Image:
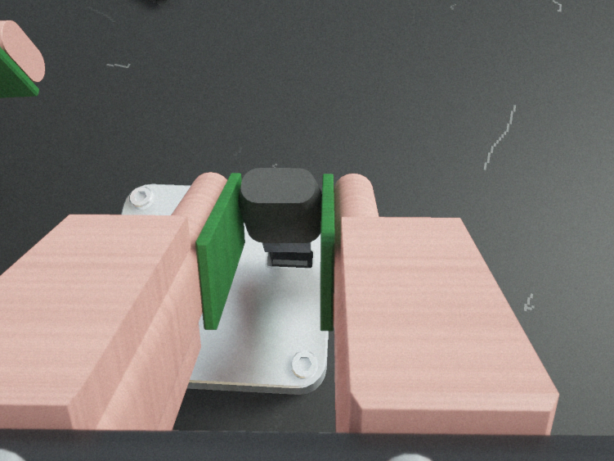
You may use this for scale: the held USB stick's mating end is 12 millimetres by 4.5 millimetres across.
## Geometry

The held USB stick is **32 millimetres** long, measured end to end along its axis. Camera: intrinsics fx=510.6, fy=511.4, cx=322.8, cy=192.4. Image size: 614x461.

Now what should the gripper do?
Twist the held USB stick 2 degrees clockwise, as seen from its rear end. Then guide it straight in.

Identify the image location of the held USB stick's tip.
[288, 244]

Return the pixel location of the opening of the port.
[290, 258]

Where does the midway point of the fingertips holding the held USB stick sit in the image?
[283, 209]

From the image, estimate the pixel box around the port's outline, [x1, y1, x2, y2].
[266, 248, 313, 268]

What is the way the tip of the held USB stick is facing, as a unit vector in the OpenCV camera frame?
[0.00, 0.47, 0.88]

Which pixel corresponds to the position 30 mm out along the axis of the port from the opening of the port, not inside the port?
[281, 212]

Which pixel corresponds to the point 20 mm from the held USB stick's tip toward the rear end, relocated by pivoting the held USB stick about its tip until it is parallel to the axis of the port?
[282, 211]

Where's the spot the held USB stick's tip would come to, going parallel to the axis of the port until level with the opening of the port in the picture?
[290, 258]

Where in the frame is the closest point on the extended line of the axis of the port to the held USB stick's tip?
[287, 244]
